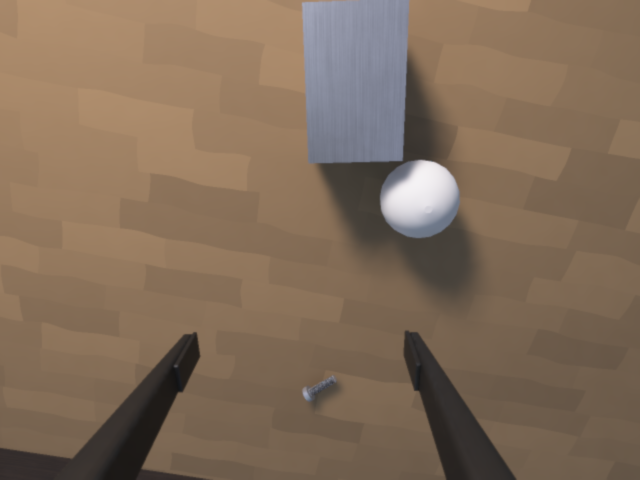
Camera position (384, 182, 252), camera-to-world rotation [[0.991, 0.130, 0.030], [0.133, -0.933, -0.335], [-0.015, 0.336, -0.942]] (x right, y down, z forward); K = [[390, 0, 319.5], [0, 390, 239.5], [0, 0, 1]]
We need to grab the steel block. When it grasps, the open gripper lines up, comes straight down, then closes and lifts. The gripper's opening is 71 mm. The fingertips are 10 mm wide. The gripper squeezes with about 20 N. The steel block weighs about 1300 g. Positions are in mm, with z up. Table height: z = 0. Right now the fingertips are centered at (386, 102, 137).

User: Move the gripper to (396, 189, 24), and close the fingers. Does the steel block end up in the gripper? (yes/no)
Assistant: yes

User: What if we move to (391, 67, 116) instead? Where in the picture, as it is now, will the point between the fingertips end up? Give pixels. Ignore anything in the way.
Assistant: (305, 386)

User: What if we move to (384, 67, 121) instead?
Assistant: (286, 393)

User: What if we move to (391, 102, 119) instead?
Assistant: (316, 317)

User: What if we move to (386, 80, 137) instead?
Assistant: (291, 394)
